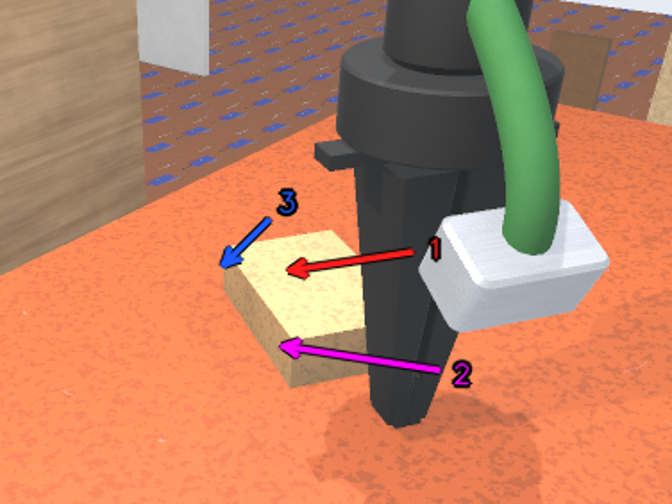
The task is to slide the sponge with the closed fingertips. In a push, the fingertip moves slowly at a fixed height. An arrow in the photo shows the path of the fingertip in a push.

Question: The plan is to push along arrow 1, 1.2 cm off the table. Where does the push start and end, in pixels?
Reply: From (410, 252) to (290, 270)

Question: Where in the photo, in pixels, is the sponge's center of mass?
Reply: (312, 302)

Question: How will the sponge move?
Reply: It slides, and turns counterclockwise by about 30° (seen from above).
